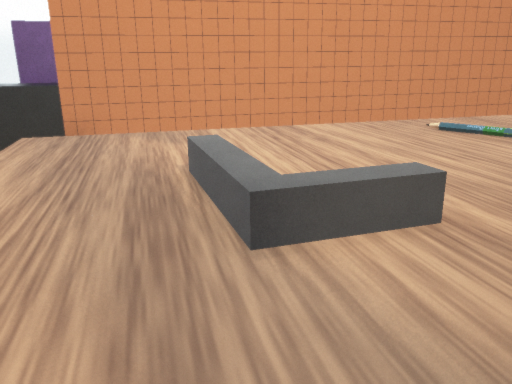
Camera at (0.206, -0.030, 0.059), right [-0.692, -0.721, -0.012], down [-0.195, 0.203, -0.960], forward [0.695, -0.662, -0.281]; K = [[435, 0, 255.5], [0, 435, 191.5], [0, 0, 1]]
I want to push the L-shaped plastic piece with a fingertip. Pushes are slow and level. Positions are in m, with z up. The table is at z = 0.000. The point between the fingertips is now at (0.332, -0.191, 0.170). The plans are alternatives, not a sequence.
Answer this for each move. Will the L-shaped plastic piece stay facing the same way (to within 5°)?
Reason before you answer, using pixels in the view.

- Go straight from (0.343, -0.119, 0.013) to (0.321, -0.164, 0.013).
Center of mass: (267, 183)
Path: (177, 190) to (297, 178)
Looking along the push, its line passes 0.007 m right of the center of mass.
Pushing on the right turns it counterclockwise.
Answer: No

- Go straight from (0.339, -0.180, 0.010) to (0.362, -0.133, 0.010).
Center of mass: (267, 183)
Path: (291, 170) to (180, 180)
Looking along the push, its line passes 0.017 m right of the center of mass.
Pushing on the right turns it counterclockwise.
Answer: No

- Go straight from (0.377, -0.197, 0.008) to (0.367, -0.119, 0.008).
Center of mass: (267, 183)
Path: (260, 157) to (146, 188)
Looking along the push, its line passes 0.040 m right of the center of mass.
Pushing on the right turns it counterclockwise.
Answer: No

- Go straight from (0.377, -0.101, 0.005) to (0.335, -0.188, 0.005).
Center of mass: (267, 183)
Path: (95, 199) to (308, 179)
Looking along the push, its line passes 0.017 m left of the center of mass.
Pushing on the left turns it clockwise.
Answer: No

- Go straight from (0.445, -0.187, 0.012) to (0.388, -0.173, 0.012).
Center of mass: (267, 183)
Path: (175, 140) to (215, 155)
Looking along the push, its line passes 0.003 m left of the center of mass.
That leaves almost no lever to turn it.
Answer: Yes

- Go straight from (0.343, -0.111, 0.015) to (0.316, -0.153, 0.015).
Center of mass: (267, 183)
Path: (158, 187) to (289, 179)
Looking along the push, its line passes 0.015 m right of the center of mass.
Pushing on the right turns it counterclockwise.
Answer: No
